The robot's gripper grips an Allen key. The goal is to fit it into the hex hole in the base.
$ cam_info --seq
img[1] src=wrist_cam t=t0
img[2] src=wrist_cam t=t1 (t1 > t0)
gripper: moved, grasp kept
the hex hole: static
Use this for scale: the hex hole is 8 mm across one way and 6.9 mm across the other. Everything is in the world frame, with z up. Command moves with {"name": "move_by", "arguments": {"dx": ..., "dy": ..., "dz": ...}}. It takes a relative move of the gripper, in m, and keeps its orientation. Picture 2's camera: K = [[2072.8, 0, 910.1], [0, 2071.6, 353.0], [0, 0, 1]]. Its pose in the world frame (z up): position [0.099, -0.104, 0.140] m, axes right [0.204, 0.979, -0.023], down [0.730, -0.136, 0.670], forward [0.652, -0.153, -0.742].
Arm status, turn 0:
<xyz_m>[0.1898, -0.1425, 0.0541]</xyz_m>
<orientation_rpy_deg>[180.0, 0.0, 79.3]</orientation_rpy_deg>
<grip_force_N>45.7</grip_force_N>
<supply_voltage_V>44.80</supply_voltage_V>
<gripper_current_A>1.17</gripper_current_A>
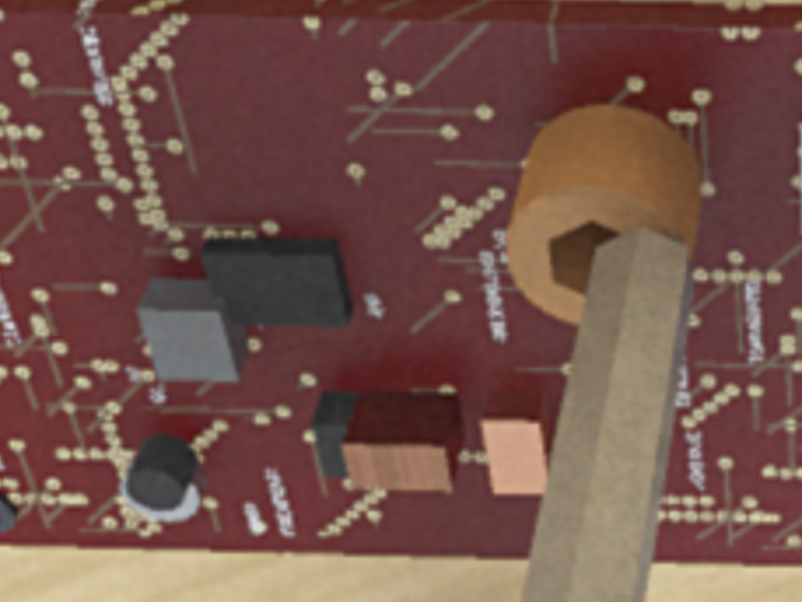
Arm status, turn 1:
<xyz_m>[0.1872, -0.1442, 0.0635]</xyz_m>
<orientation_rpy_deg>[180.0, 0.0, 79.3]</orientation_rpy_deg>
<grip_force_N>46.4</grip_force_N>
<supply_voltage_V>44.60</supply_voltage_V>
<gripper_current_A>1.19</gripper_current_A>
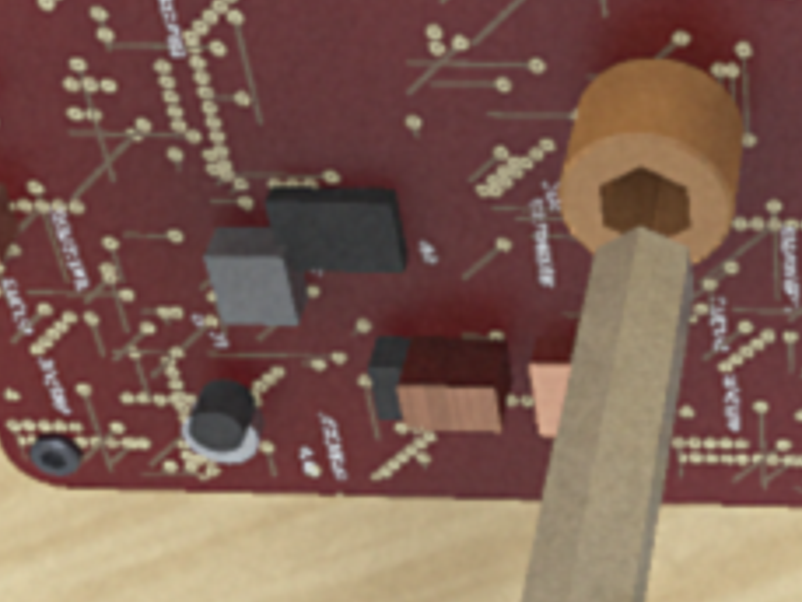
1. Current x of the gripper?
0.1872 m
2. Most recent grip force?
46.4 N
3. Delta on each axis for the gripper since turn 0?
[-0.0026, -0.0017, 0.0094]
